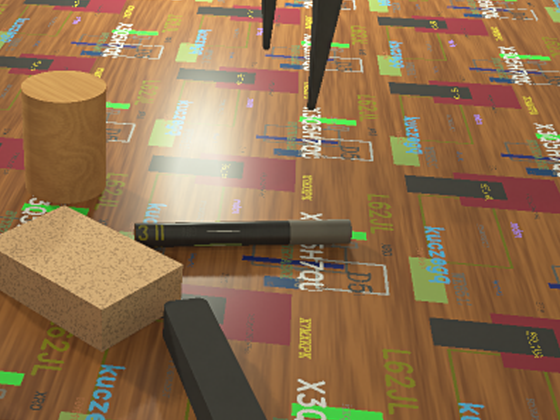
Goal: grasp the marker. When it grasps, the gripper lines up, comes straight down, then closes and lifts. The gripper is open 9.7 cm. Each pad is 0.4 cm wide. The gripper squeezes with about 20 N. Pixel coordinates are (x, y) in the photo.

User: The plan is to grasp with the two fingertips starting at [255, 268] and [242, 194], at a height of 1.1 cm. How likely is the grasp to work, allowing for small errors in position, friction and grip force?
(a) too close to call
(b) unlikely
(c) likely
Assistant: a
